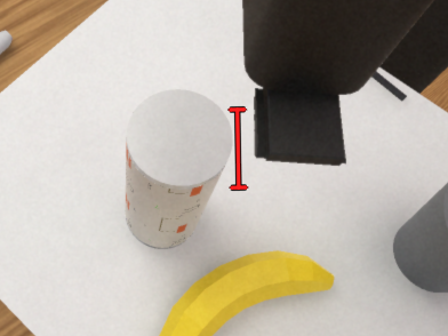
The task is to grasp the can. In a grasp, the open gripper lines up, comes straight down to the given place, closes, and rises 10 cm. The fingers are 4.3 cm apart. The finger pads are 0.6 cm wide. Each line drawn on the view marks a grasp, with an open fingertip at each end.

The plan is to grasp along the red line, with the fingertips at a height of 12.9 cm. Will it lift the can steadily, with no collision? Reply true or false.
false
